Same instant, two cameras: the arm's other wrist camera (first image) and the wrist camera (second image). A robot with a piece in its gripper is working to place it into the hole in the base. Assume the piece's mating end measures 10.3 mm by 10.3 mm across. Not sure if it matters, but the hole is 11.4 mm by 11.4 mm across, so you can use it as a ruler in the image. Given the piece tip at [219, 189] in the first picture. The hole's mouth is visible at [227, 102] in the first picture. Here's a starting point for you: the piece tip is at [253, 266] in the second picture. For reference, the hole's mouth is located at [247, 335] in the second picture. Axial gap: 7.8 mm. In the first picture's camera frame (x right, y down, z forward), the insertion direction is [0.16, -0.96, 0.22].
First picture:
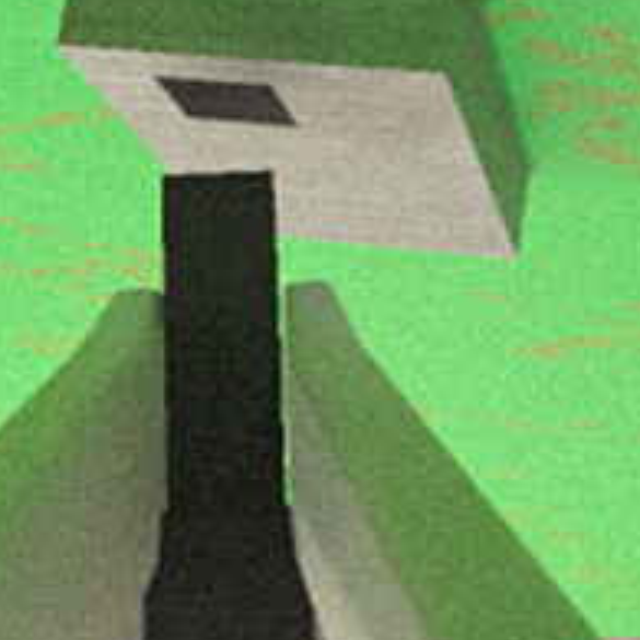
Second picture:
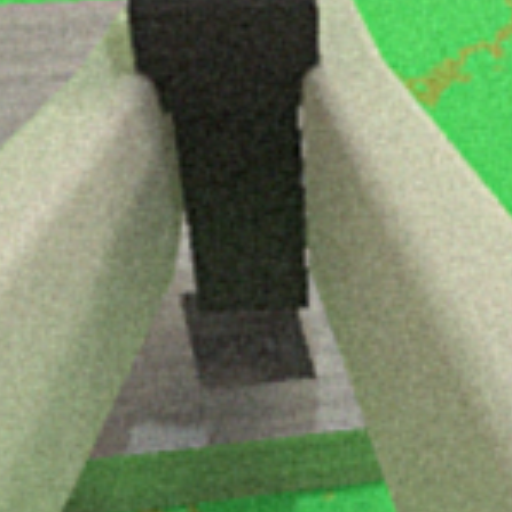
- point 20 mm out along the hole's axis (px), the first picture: [190, 307]
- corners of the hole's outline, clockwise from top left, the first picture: [152, 75], [271, 84], [299, 127], [186, 118]
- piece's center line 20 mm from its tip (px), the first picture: [226, 397]
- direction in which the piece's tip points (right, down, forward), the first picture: [-0.04, -0.96, 0.27]
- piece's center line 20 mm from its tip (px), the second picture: [241, 135]
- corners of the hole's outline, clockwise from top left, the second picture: [178, 293], [290, 282], [317, 378], [201, 390]
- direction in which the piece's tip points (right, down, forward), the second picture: [0.03, 0.68, 0.73]
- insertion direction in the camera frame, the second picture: [-0.17, 0.70, 0.69]
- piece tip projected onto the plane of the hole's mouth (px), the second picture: [242, 315]
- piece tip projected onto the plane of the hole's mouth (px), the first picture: [233, 111]
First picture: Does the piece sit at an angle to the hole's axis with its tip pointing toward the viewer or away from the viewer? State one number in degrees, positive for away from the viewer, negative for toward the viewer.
+3.7
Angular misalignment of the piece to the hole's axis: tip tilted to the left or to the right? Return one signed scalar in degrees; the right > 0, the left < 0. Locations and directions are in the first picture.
-11.2
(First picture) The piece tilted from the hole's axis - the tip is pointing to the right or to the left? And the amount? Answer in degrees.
11.2 degrees left
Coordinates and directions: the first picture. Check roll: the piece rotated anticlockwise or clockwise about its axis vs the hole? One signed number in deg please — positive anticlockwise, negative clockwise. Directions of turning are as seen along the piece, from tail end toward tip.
-11.8
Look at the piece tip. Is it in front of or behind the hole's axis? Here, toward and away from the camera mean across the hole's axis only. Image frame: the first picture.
behind
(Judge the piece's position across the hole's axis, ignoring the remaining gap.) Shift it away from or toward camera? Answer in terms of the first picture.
Toward
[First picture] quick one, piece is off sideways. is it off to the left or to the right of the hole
to the right
